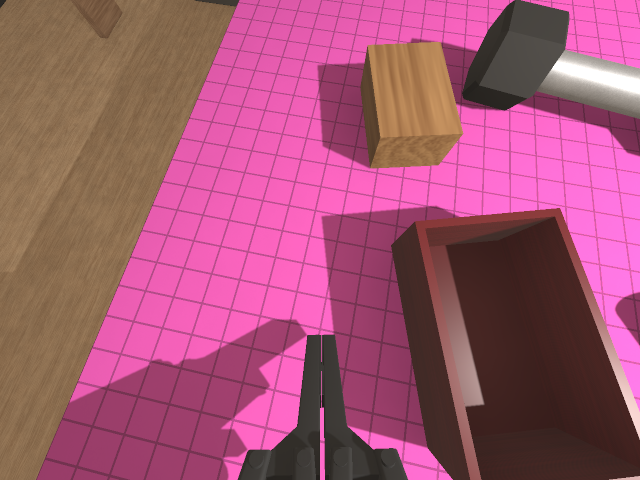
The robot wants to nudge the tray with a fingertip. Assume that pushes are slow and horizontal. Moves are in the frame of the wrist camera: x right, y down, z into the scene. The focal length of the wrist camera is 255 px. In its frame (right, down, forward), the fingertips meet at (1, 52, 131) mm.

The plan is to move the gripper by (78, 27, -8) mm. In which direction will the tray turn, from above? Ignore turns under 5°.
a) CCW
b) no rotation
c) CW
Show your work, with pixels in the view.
The push goes from (321, 341) to (482, 403).
In the view, it goes mostly right.
The center of mass is at (485, 331).
The push's line passes below the center of mass.
Pushing right, below the center of mass, turns it counterclockwise.
Answer: a

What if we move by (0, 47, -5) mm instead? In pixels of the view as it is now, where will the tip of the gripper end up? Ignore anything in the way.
(320, 440)
